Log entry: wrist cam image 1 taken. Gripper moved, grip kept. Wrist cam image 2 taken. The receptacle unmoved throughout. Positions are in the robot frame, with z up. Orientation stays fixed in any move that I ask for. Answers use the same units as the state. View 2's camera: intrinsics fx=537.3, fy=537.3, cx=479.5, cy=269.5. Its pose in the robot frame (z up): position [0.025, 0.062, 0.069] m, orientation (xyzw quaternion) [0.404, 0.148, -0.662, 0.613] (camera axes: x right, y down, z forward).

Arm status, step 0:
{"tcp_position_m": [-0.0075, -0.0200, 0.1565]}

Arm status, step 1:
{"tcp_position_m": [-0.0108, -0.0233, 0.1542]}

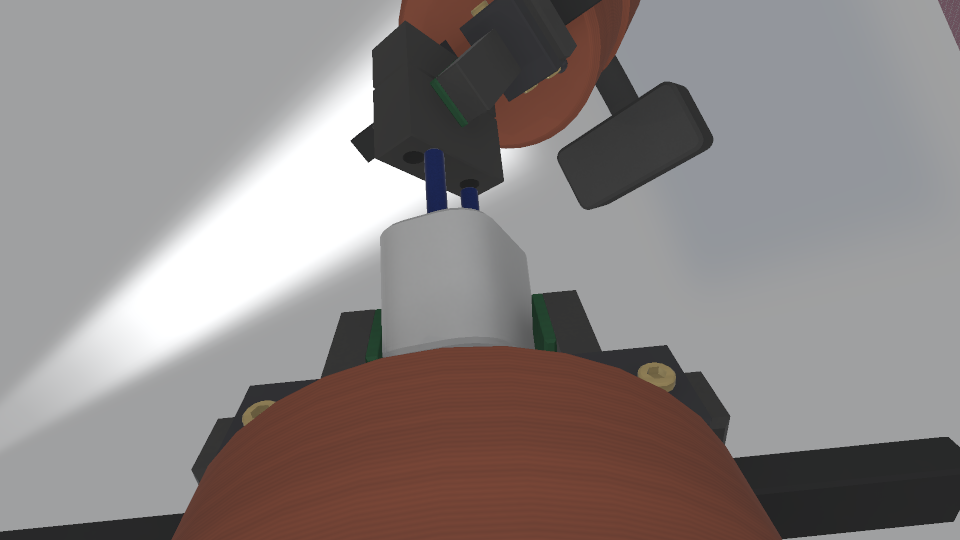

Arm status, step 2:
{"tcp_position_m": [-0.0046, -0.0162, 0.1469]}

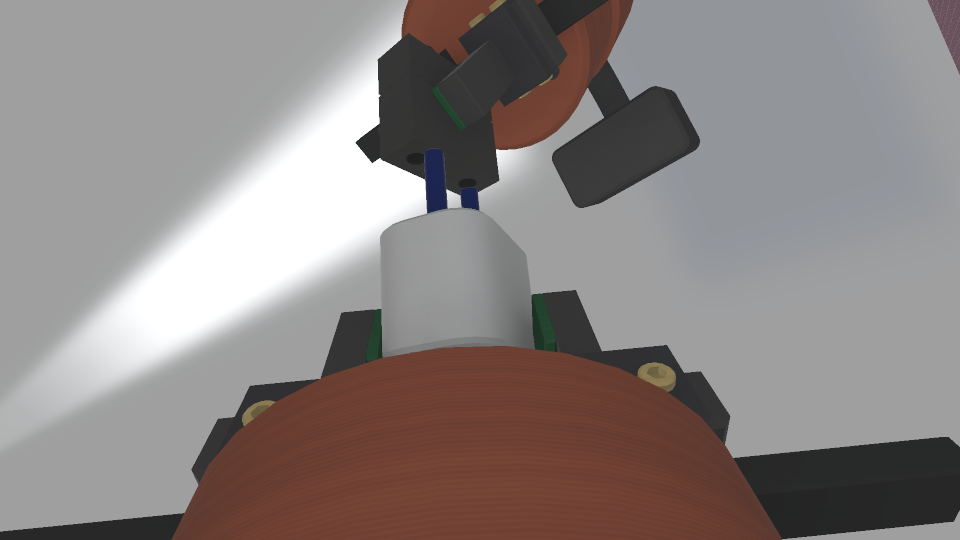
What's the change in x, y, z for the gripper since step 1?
[0.0062, 0.0071, -0.0073]
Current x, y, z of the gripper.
[-0.0046, -0.0162, 0.1469]
